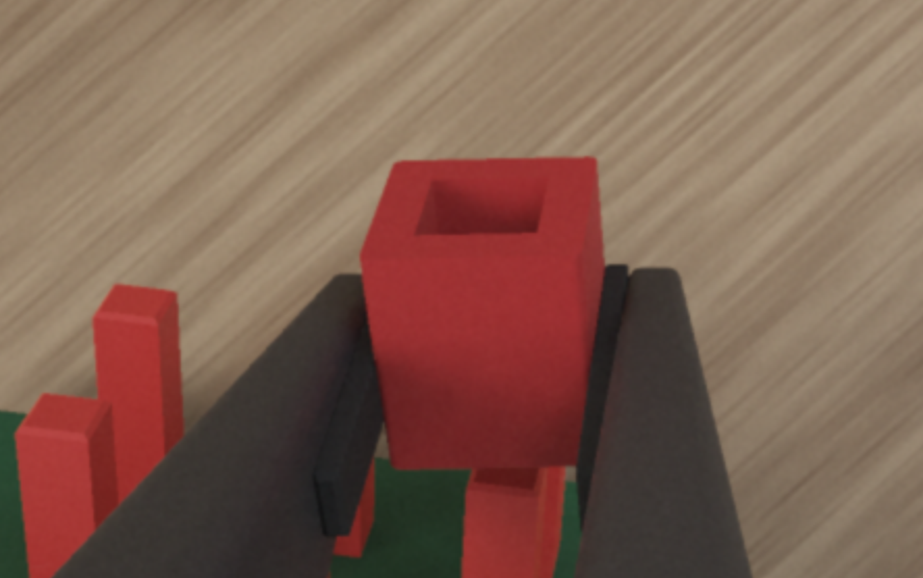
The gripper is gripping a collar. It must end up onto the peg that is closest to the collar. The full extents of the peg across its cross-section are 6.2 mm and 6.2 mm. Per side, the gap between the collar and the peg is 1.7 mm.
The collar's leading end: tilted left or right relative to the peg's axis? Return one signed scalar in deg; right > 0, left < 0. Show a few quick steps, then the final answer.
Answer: Leading end at [505, 412]
10 mm back along its center line: [494, 311]
If it were straight, that would be at [511, 312]
The difference has a component of 17.1 px left
At about 12.15 px/mm, that's 17.1 / 12.15 = 1.4 mm
Its back end leans asin(1.4 / 10) = 8° that way, so its leading end points right
Answer: 8
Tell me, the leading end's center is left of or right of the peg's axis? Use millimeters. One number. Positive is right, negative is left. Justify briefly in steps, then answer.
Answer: Leading end at [505, 412], peg at [508, 468]
Gap along the axis ≈ 5.2 mm
Pushed straight on, it lands at [502, 461]
Its miss has a component of 6.0 px left
Scale that way ≈ 11.59 px/mm
Offset = 6.0 / 11.59 = 0.5 mm
Answer: -0.5
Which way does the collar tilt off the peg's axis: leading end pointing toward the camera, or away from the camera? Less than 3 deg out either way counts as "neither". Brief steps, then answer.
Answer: Leading end at [505, 412]
10 mm back along its center line: [494, 311]
If it were straight, that would be at [511, 312]
The difference has a component of 1.0 px away from the camera
At about 6.28 px/mm, that's 1.0 / 6.28 = 0.2 mm
Its back end leans asin(0.2 / 10) = 1° that way, so its leading end points toward the camera
Answer: neither
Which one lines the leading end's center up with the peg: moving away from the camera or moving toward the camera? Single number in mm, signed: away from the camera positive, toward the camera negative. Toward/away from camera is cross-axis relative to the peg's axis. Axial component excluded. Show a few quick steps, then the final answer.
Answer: Leading end at [505, 412], peg at [508, 468]
Gap along the axis ≈ 5.2 mm
Pushed straight on, it lands at [502, 461]
Its miss has a component of 6.7 px away from the camera
Scale that way ≈ 6.76 px/mm
Offset = 6.7 / 6.76 = 1.0 mm
Answer: -1.0
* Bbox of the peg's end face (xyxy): [473, 447, 542, 489]
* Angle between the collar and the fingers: 90 deg
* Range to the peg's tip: 16.9 cm
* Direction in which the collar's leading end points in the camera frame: [0.03, 0.85, 0.52]
